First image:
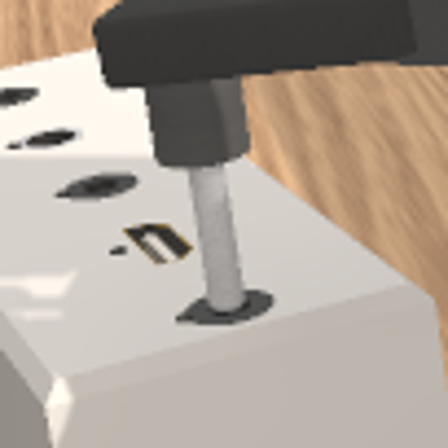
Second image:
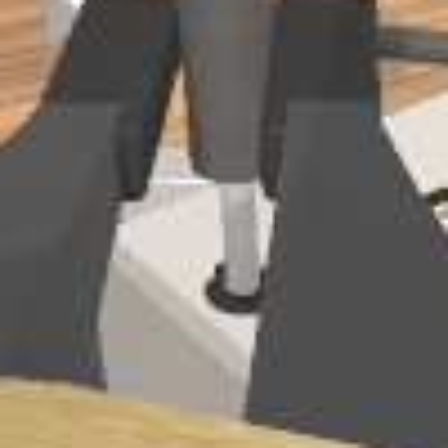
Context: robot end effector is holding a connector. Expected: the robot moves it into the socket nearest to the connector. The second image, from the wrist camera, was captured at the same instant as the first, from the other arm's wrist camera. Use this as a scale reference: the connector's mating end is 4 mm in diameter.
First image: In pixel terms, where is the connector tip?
(228, 307)
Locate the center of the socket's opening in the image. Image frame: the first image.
(229, 307)
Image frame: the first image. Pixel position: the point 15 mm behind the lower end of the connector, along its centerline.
(207, 179)
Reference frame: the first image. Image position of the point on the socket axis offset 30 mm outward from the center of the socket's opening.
(186, 45)
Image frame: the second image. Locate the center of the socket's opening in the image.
(246, 290)
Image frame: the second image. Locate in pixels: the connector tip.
(244, 289)
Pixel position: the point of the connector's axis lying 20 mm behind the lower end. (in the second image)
(234, 144)
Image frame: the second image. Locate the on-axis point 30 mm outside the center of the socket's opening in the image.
(233, 65)
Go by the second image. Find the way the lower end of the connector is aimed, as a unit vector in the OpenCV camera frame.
[0.01, 0.89, 0.46]
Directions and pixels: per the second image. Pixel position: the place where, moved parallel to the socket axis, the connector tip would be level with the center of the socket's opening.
(244, 290)
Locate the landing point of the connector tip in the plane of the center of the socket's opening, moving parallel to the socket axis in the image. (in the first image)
(228, 308)
